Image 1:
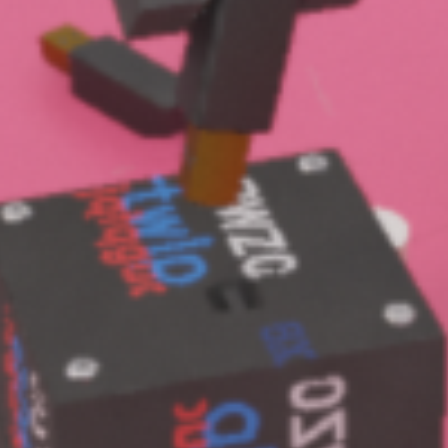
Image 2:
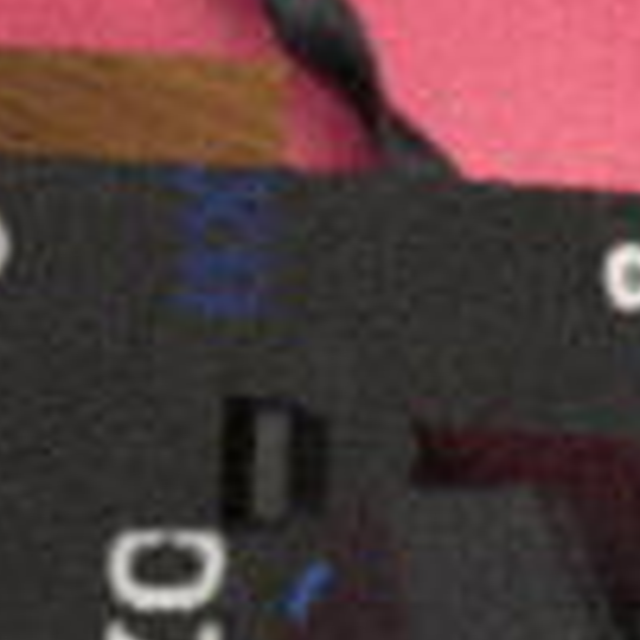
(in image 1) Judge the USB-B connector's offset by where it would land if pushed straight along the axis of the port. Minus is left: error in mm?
-3.7 mm
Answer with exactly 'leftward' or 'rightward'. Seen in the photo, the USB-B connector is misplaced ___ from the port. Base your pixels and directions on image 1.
leftward
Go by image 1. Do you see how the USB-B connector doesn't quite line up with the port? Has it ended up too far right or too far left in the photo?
It's ended up too far left.
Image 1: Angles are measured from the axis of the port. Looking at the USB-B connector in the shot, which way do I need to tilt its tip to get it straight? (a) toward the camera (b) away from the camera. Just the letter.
b
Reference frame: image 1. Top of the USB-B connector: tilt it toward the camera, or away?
Toward
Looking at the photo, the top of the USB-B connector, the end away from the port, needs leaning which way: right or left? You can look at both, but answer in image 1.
left
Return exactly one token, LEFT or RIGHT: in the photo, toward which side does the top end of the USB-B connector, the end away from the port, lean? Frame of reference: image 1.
RIGHT
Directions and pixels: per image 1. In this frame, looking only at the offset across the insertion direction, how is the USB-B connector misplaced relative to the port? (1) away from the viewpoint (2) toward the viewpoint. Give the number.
2
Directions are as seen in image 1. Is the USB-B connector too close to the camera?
Yes.
